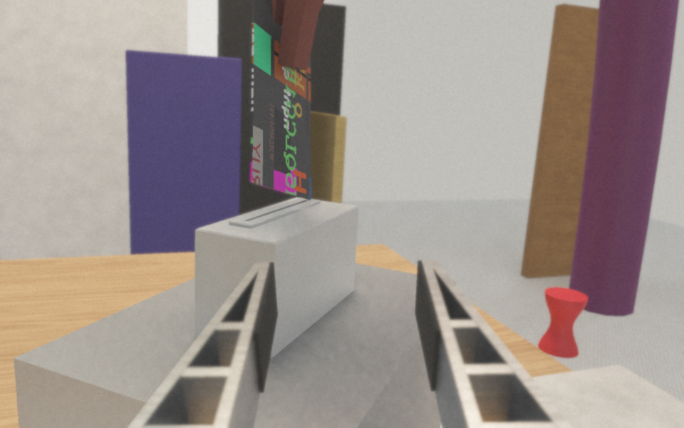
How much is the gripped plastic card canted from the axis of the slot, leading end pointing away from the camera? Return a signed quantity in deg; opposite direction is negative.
-20

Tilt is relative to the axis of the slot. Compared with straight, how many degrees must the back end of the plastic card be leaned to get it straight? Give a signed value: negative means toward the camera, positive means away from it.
-20°

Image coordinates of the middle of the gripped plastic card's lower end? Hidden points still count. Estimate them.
[283, 192]

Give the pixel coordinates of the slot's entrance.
[279, 209]

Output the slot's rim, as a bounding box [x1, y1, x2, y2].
[244, 200, 308, 221]

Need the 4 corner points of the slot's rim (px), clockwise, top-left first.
[244, 220], [305, 200], [308, 200], [248, 221]

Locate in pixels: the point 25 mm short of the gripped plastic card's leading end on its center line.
[284, 137]

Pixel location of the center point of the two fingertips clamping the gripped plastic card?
[280, 66]

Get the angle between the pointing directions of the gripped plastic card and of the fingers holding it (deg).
19°

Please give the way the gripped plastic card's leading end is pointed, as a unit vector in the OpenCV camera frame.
[0.01, 0.99, -0.13]

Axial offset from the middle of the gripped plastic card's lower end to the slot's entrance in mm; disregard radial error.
8 mm

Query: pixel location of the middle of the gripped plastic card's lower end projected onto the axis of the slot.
[280, 192]

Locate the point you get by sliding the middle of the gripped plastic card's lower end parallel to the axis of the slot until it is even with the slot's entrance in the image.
[283, 209]
